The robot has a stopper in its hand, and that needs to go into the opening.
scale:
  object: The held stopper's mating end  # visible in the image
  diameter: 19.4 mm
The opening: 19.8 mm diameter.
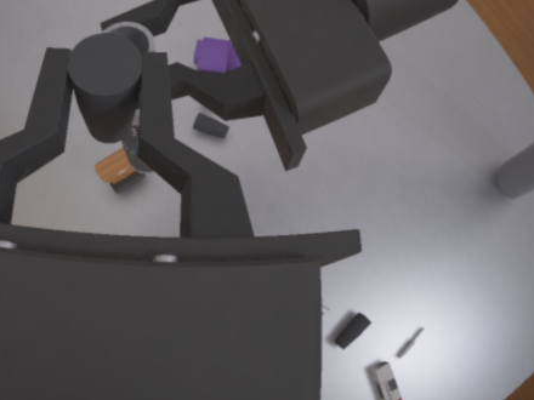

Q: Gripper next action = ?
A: Tilt the stopper's tail end 7° to the left, pivoting on its tip. Move the stopper 13 mm to the right and 32 mm further from the camera. Then guide it straight in.
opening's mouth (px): (124, 46)
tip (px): (109, 123)
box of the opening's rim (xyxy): [100, 26, 149, 67]
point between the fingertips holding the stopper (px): (107, 64)
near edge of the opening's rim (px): (130, 66)
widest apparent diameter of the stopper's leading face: 44 px
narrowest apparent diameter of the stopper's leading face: 39 px
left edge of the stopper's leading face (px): (87, 128)
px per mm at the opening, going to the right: 2.5
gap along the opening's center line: 4 mm
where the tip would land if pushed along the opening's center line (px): (110, 127)
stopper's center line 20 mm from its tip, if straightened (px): (99, 98)
